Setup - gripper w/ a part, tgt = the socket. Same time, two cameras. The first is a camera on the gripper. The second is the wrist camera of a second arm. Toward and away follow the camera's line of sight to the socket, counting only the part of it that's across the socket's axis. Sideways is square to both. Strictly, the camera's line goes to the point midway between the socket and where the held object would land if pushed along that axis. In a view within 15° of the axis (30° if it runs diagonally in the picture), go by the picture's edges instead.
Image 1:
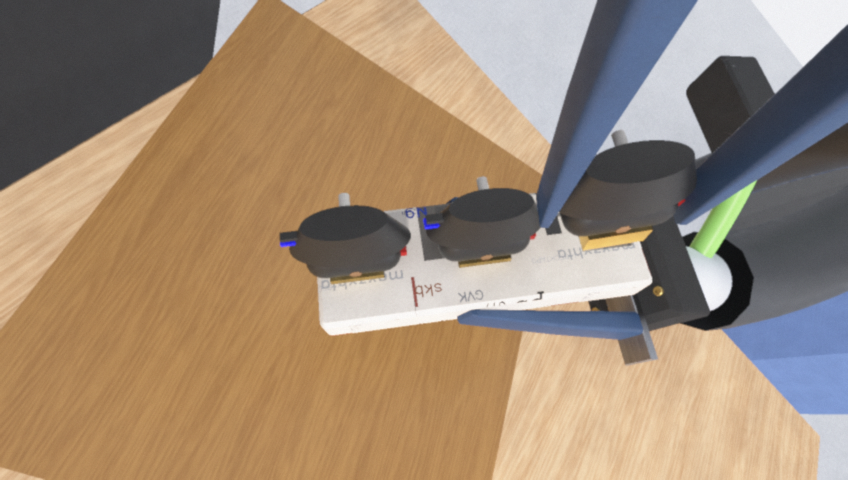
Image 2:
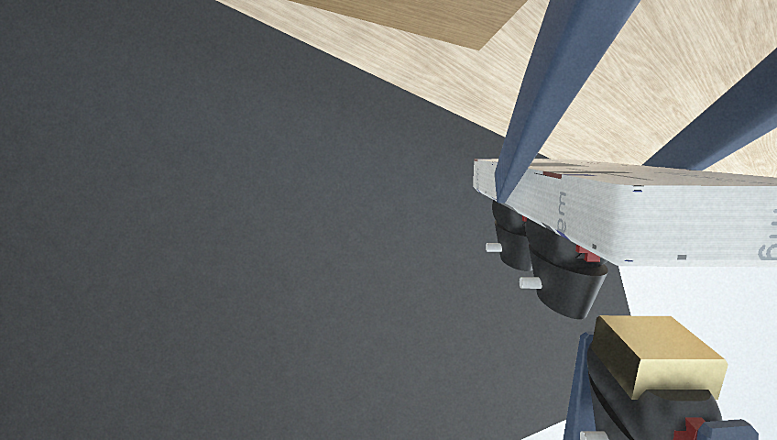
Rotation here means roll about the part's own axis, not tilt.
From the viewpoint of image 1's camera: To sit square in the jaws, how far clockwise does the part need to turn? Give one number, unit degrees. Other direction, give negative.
6

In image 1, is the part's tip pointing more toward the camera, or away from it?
away

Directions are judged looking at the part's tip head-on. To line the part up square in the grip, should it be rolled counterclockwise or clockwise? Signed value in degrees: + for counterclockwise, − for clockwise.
6

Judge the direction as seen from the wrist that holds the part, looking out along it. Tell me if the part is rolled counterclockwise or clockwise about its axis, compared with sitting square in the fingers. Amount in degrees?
6° counterclockwise

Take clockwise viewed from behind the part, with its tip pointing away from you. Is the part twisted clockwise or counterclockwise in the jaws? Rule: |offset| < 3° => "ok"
counterclockwise
